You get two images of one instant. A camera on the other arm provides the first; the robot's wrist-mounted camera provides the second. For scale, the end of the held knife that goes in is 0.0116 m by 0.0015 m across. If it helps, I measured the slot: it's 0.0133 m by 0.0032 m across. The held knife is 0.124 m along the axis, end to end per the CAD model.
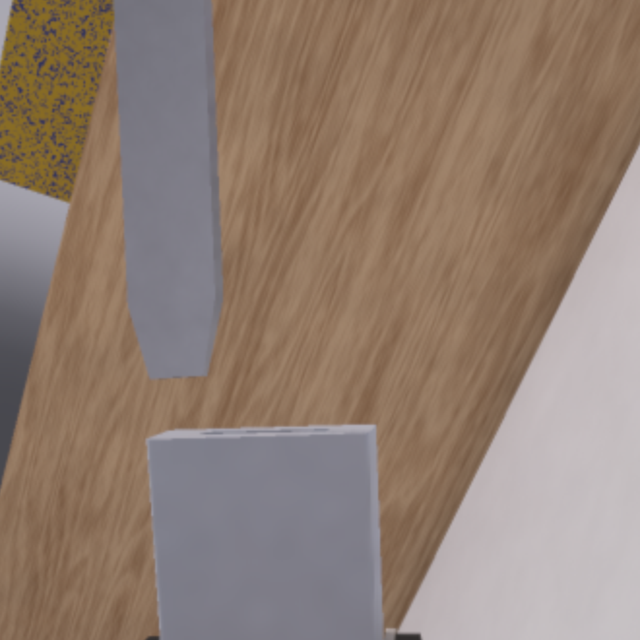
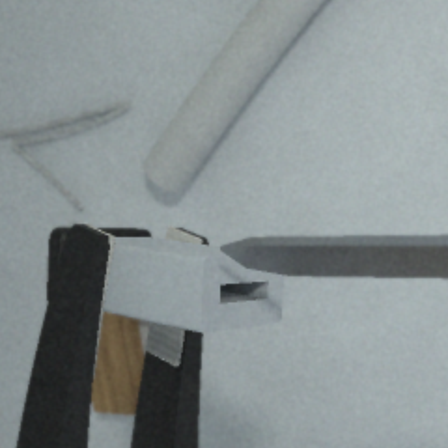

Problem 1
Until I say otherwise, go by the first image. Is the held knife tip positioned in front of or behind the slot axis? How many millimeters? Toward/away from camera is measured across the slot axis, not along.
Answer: 8.4 mm behind
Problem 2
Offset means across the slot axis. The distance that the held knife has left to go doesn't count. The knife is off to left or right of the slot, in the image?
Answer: Left
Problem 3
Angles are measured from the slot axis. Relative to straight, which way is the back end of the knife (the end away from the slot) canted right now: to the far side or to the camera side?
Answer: Far side
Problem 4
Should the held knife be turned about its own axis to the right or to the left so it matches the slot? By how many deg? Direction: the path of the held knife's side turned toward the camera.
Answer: 25 degrees right
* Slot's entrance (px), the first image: [264, 431]
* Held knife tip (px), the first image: [178, 377]
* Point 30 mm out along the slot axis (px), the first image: [249, 128]
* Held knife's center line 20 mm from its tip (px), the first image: [169, 187]
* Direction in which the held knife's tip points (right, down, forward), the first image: [0.03, 0.99, 0.12]
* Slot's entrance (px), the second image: [244, 292]
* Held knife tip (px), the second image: [233, 257]
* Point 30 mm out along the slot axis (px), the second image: [390, 315]
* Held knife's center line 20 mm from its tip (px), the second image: [334, 257]
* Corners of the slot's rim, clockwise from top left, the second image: [220, 284], [268, 281], [267, 298], [219, 303]
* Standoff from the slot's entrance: 5.6 mm
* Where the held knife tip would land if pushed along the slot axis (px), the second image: [208, 253]
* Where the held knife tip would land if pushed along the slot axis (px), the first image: [181, 429]
